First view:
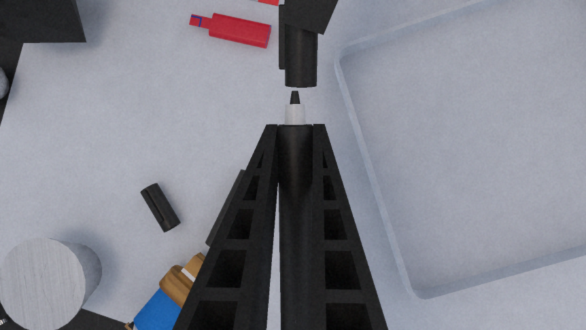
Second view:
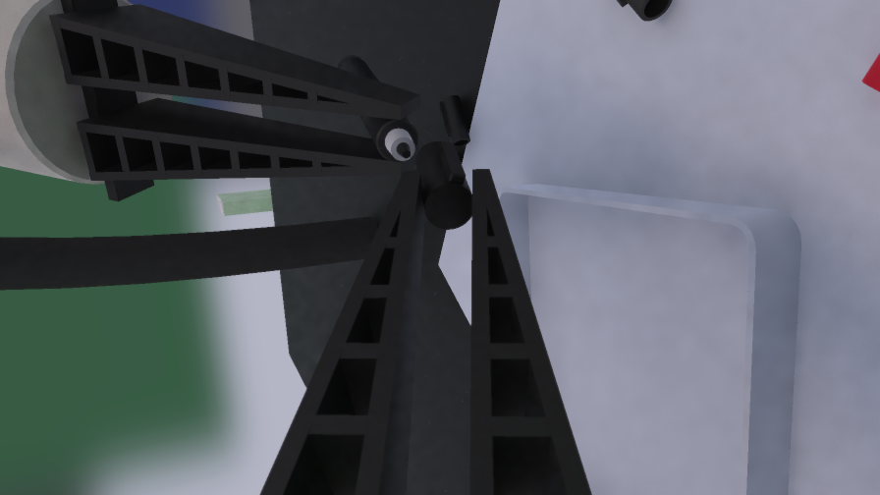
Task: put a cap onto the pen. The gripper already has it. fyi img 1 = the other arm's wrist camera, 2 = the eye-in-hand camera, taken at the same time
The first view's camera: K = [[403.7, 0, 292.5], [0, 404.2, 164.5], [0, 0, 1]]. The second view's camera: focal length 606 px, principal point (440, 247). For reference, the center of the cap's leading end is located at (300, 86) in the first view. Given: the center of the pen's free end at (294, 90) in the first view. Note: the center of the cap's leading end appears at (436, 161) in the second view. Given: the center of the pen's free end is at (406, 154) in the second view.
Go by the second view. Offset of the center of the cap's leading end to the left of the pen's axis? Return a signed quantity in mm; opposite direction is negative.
-9
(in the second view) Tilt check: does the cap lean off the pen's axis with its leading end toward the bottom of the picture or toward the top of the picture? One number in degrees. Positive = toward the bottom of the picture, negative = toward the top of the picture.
-1
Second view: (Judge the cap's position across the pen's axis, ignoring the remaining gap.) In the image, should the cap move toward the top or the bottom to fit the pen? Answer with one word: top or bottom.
top
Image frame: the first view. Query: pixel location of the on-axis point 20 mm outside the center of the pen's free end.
(294, 36)
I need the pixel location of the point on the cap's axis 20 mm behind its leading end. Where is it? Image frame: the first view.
(301, 33)
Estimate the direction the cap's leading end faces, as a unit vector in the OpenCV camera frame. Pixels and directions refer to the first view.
[0.00, 0.96, 0.28]
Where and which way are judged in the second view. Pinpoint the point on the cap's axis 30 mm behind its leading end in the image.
(448, 204)
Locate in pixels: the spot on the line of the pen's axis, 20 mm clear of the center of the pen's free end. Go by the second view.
(422, 178)
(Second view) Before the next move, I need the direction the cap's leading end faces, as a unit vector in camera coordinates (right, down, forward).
[-0.11, -0.49, 0.87]
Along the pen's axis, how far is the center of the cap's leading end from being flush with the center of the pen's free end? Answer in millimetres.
2 mm
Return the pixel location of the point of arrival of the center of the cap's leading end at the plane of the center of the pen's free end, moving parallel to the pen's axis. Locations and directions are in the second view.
(434, 159)
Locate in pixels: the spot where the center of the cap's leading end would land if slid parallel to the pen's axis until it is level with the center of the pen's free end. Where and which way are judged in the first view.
(300, 91)
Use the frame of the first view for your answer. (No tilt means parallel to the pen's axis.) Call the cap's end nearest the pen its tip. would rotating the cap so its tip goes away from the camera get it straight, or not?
no
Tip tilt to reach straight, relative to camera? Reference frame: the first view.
8° toward the camera.
